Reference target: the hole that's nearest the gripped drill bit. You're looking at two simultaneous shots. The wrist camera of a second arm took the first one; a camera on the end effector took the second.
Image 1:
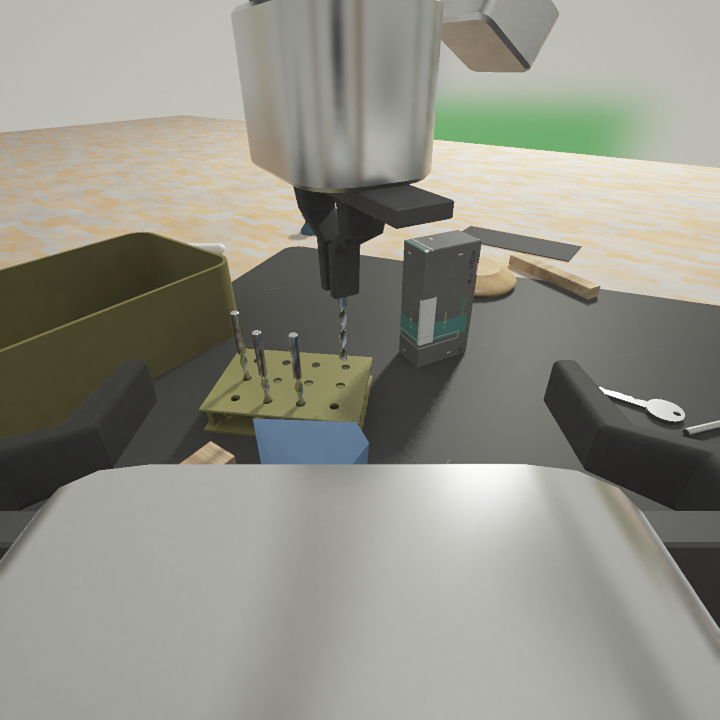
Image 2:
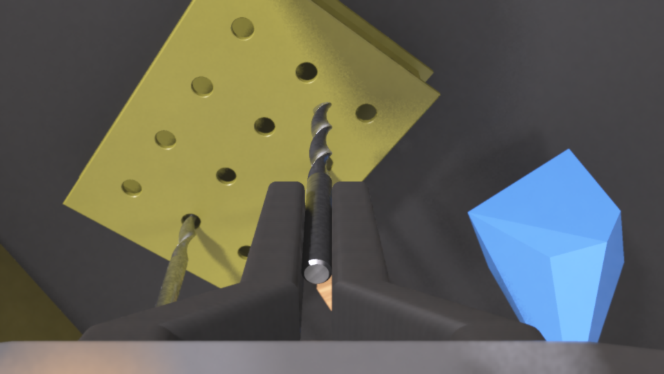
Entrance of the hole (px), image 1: (340, 385)
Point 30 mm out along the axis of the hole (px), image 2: (301, 132)
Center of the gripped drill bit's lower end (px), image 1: (342, 359)
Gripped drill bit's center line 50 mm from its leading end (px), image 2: (317, 246)
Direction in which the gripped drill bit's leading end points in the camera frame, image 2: [0.00, -0.51, 0.86]
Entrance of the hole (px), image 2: (306, 72)
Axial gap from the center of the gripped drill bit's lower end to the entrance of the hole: 19.6 mm
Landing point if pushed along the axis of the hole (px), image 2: (323, 71)
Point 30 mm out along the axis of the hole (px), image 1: (338, 339)

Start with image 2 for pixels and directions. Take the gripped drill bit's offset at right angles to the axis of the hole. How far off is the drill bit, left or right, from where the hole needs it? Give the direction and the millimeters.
3.9 mm right

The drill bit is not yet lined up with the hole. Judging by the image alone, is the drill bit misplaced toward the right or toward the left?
Toward the right
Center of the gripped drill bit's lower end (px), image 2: (322, 107)
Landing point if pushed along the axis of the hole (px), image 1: (344, 389)
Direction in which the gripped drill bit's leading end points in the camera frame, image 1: [-0.01, 0.83, 0.55]
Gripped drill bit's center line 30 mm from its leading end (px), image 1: (342, 308)
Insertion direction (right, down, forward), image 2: [0.00, -0.53, 0.85]

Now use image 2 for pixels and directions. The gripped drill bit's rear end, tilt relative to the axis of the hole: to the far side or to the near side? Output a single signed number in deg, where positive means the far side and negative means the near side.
-1

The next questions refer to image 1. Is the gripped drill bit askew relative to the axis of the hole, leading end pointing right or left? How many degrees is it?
Left, 1°

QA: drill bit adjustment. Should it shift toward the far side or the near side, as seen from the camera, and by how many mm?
Far side, 3.4 mm

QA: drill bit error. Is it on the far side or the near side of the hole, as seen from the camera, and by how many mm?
Near side, 3.4 mm
